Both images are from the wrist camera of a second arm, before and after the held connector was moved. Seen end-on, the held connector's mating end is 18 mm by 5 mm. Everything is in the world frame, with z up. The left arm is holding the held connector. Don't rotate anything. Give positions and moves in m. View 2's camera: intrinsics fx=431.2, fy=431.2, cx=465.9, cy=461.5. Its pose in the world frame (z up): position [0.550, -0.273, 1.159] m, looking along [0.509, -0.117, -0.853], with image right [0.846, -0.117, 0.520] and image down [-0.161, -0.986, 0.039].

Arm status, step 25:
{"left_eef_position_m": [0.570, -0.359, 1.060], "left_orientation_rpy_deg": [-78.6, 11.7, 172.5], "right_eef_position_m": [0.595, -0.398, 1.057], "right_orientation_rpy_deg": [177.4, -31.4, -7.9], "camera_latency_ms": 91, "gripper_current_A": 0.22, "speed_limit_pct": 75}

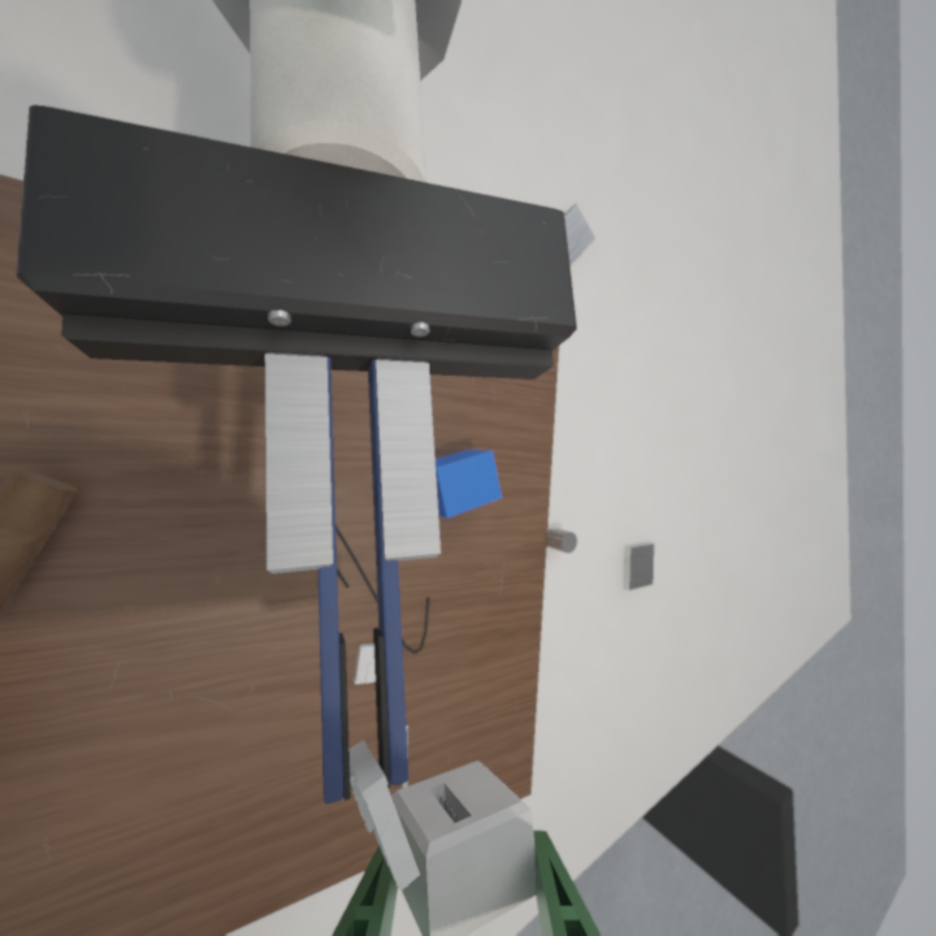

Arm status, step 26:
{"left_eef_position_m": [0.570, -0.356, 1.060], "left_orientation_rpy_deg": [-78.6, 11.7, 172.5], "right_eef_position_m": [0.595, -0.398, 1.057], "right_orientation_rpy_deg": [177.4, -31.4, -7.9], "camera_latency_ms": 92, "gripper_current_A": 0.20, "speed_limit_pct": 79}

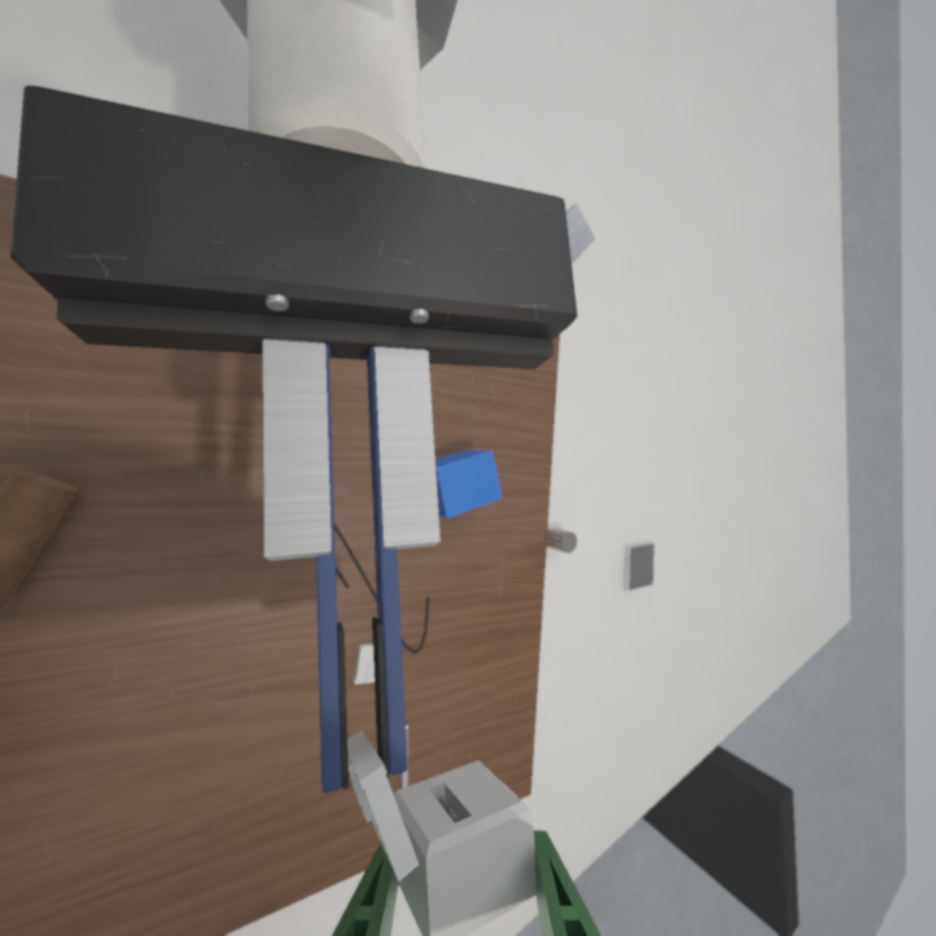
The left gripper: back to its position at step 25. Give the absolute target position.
[0.570, -0.359, 1.060]
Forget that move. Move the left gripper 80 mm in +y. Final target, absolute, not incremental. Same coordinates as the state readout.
[0.570, -0.276, 1.060]
